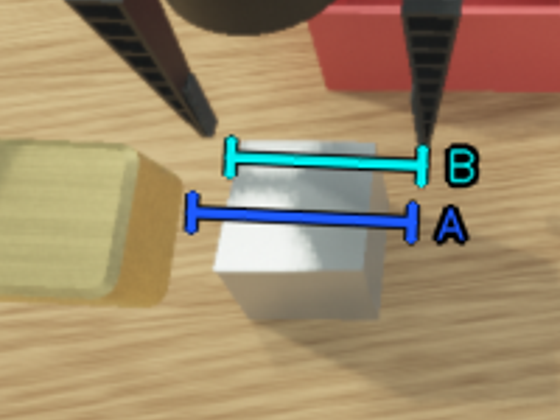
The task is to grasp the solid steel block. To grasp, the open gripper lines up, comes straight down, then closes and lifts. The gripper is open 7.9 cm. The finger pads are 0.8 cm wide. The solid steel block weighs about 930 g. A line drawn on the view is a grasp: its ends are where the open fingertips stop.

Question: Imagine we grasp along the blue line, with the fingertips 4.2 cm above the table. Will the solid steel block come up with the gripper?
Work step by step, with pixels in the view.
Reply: Open fingertips: [191, 212] and [412, 222]
Way in: clear.
The fingers overlap it by 0.5 cm from their tips.
Width at the pads: 4.9 cm
Once gripped, the pads press on it head-on.
Weight: about 930 g
Center of mass: [311, 232], 0.3 cm horizontally from the middle of where it's gripped
The pads can hold that.
Answer: Yes
